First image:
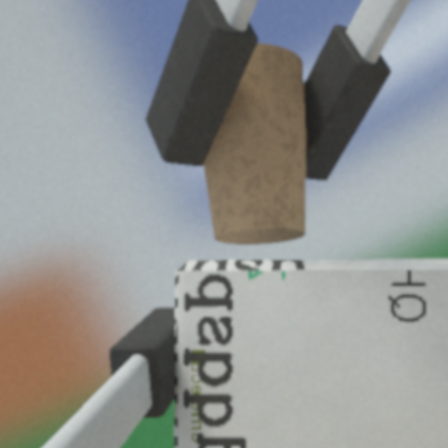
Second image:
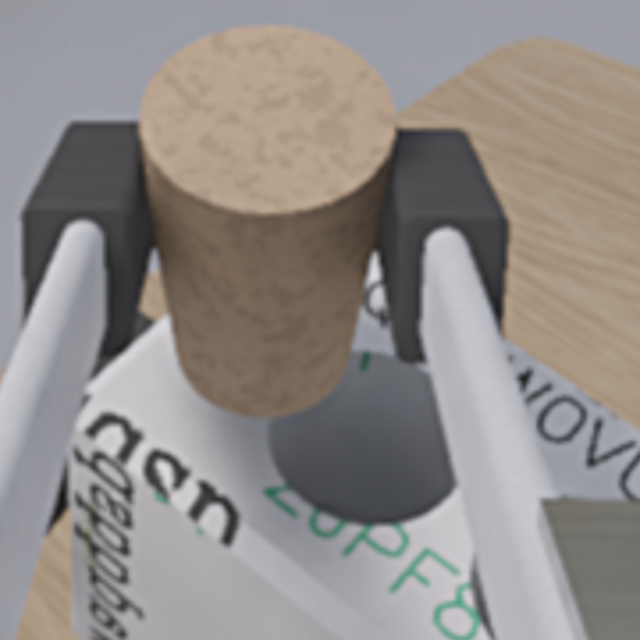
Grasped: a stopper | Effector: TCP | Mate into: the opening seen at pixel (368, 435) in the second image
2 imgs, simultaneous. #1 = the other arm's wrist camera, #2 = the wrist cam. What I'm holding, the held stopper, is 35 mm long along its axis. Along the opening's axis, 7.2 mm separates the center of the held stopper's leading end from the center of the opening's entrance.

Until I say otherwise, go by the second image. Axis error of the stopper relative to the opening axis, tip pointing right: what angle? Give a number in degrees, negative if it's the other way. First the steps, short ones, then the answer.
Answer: Tip at (262, 343)
30 mm back along its center line: (266, 150)
If it were straight, that would be at (292, 154)
The difference has a component of 26.1 px left
At about 11.16 px/mm, that's 26.1 / 11.16 = 2.3 mm
Its back end leans asin(2.3 / 30) = 4° that way, so its tip points right
Answer: 4

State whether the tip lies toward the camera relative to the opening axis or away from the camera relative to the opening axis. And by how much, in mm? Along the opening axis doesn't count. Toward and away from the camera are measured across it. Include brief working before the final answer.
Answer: The second image: tip at (262, 343), opening at (368, 435)
The first image: tip at (260, 236), opening at (325, 274)
Let g be the gap along the axis, d the offset away from the second image's camera, and s the offset to the right in the second image
s ≈ -12.9 mm
In the second image it looks 6.2 mm out along the axis: 0.53 g + 0.84 d + 0.06 s = 6.2
In the first image it looks 7.5 mm out along the axis: 0.99 g - 0.14 d - 0.07 s = 7.5
Solving: g = 7.2 mm, d = 3.8 mm
Answer: Away, 3.8 mm
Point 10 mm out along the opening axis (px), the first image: (325, 225)
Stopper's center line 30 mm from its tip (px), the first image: (249, 89)
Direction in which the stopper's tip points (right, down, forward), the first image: [0.07, 1.00, 0.00]
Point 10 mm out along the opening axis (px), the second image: (382, 384)
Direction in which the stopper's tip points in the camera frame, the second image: [-0.01, 0.61, 0.79]
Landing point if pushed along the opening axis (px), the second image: (256, 381)
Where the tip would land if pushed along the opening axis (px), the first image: (260, 272)

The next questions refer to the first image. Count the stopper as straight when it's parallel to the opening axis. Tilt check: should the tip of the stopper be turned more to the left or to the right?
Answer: left

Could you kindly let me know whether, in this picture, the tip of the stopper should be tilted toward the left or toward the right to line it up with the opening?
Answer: The tip should be tilted toward the left.
